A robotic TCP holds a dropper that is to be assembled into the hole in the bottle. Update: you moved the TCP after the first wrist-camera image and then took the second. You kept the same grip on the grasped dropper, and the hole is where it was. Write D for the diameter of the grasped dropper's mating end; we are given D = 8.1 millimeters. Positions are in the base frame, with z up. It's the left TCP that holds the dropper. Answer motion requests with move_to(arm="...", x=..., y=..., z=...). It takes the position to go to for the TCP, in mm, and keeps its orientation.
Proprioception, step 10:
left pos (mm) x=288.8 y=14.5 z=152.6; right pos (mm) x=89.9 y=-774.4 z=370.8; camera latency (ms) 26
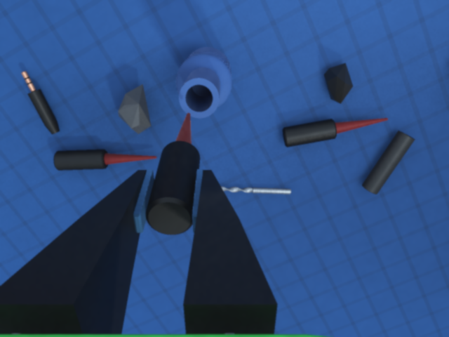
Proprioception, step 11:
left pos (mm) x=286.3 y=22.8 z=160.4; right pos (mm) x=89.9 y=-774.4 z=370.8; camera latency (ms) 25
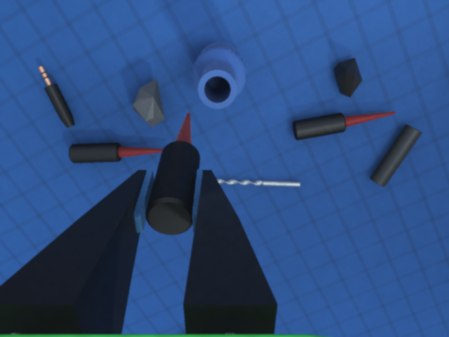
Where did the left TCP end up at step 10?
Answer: x=288.8 y=14.5 z=152.6

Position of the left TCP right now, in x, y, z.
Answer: x=286.3 y=22.8 z=160.4
